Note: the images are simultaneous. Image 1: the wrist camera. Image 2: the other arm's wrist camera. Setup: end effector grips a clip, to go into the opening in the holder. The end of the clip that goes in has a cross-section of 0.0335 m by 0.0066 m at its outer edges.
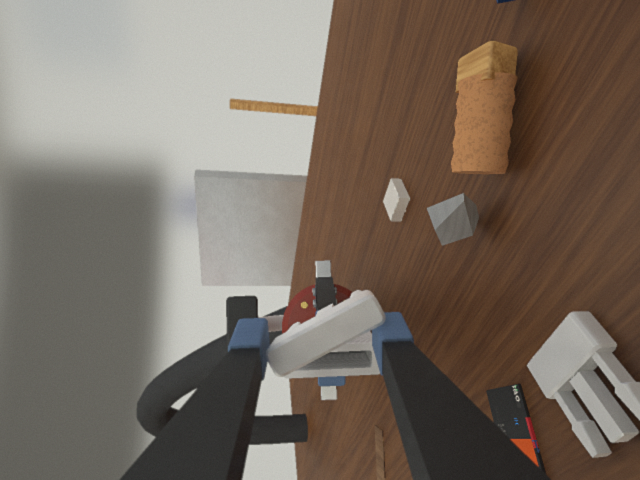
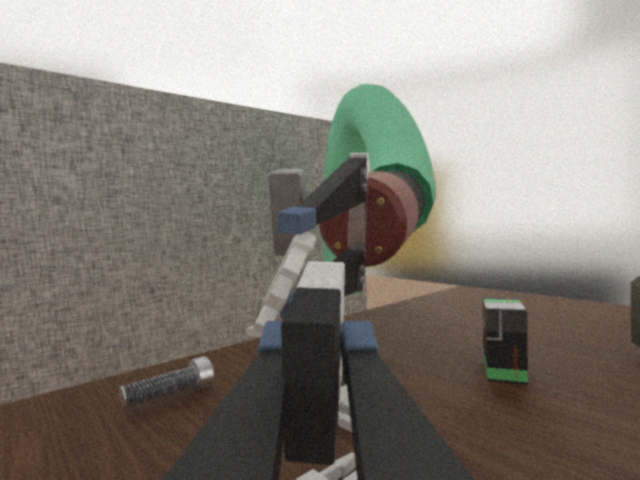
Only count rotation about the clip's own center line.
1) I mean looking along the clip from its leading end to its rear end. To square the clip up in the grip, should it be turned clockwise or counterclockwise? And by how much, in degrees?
26° counterclockwise
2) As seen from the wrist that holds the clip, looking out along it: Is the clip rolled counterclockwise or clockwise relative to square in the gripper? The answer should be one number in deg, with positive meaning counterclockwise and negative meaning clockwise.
26
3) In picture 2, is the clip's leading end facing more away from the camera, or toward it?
toward
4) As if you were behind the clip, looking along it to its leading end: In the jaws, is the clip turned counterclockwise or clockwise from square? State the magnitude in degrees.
26° counterclockwise
